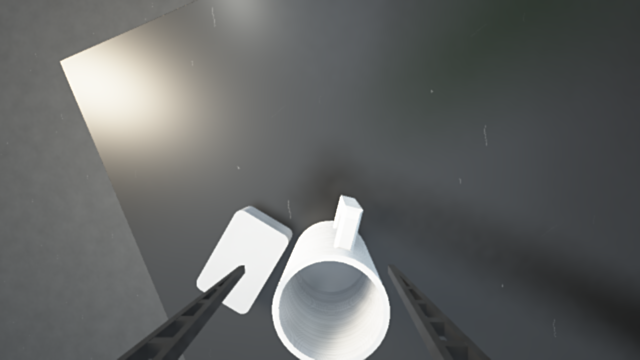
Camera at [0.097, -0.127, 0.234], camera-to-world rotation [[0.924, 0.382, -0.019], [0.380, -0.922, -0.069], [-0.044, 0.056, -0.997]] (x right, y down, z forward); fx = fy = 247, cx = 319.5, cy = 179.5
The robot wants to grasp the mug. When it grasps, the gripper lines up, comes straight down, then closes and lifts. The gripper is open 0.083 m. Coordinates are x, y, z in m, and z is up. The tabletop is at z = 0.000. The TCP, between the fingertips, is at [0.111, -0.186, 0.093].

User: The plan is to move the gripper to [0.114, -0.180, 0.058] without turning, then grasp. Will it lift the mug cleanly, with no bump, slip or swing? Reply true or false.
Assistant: true
